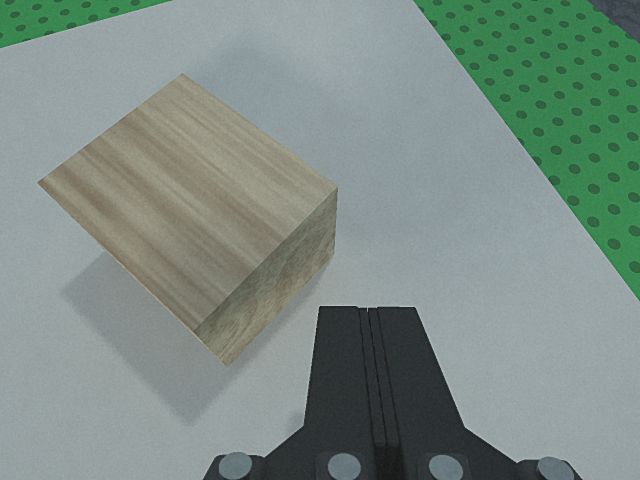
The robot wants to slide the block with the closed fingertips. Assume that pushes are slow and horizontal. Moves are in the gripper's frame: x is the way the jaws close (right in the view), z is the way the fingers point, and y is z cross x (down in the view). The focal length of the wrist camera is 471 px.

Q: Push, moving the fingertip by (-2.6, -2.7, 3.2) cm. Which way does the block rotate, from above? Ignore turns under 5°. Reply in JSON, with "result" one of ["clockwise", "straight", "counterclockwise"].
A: {"result": "counterclockwise"}

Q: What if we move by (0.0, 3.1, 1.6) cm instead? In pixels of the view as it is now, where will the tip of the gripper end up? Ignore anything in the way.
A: (356, 392)

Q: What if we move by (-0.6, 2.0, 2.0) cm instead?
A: (335, 351)
